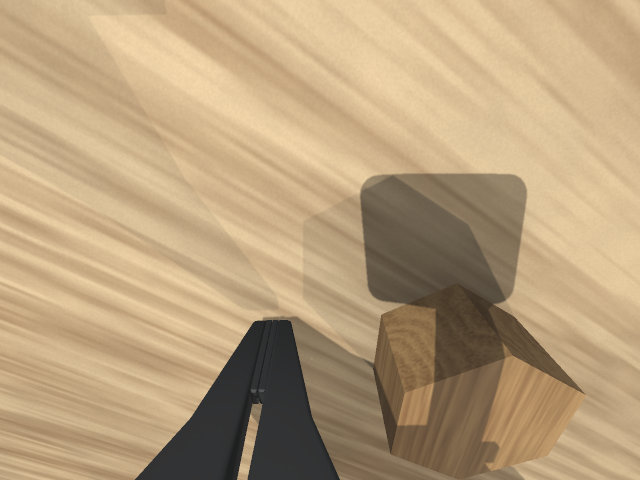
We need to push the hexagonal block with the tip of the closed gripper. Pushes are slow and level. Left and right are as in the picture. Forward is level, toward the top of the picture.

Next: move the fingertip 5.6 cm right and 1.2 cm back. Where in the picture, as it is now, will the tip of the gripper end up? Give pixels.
(419, 348)

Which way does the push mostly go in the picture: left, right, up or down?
right

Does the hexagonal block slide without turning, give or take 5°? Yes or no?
Yes

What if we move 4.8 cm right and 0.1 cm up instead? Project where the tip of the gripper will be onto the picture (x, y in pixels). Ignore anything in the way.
(402, 326)

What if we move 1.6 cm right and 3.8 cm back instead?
(316, 393)

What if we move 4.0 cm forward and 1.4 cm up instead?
(255, 244)

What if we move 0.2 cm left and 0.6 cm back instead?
(269, 338)

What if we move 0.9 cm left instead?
(249, 325)
